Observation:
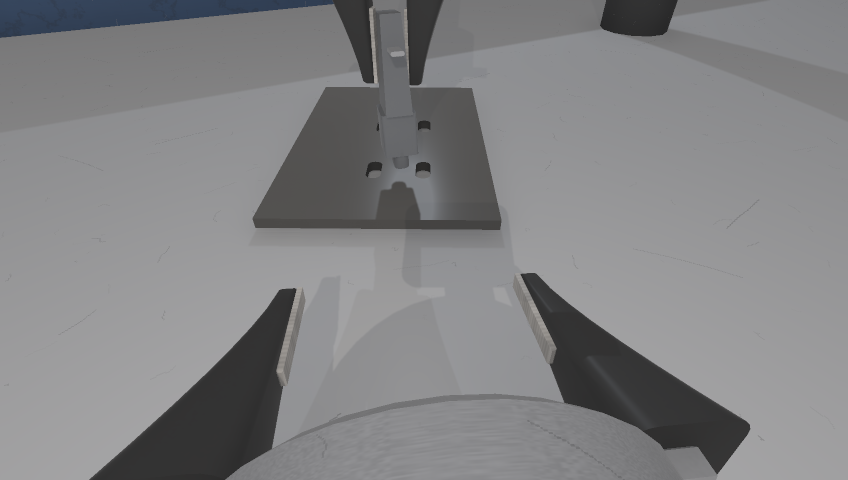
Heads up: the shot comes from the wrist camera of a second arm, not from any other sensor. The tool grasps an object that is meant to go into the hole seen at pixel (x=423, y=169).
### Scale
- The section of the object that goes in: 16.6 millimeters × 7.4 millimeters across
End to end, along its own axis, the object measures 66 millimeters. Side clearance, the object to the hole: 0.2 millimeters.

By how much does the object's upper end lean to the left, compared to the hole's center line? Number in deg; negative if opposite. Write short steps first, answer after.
Tip at (400, 162)
50 mm back along its center line: (390, 55)
If it were straight, that would be at (396, 57)
The difference has a component of 5.4 px to the left
At about 2.33 px/mm, that's 5.4 / 2.33 = 2.3 mm
Its upper end leans asin(2.3 / 50) = 3° that way, so its tip points to the right
Answer: 3
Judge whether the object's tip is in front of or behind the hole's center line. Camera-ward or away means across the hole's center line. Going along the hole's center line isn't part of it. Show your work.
Tip at (400, 162), hole at (423, 169)
Gap along the axis ≈ 8.9 mm
Pushed straight in, it lands at (400, 177)
Its miss has a component of 7.4 px toward the viewer
Scale that way ≈ 0.98 px/mm
Offset = 7.4 / 0.98 = 7.6 mm
Answer: in front
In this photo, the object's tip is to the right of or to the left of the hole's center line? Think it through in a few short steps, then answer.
Tip at (400, 162), hole at (423, 169)
Gap along the axis ≈ 8.9 mm
Pushed straight in, it lands at (400, 177)
Its miss has a component of 22.2 px to the left
Scale that way ≈ 1.9 px/mm
Offset = 22.2 / 1.9 = 11.7 mm
Answer: left
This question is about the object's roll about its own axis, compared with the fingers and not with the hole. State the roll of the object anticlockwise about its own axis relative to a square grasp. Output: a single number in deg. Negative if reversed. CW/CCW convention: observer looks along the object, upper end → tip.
19
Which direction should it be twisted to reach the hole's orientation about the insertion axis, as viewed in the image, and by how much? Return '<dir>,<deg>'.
clockwise,12
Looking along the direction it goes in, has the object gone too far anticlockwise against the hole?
Yes
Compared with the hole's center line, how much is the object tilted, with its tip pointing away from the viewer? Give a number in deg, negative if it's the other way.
-6
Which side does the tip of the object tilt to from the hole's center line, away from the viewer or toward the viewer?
toward
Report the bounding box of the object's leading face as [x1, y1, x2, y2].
[392, 156, 408, 168]
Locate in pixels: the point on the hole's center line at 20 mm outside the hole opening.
(423, 135)
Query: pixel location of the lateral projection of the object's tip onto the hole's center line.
(423, 154)
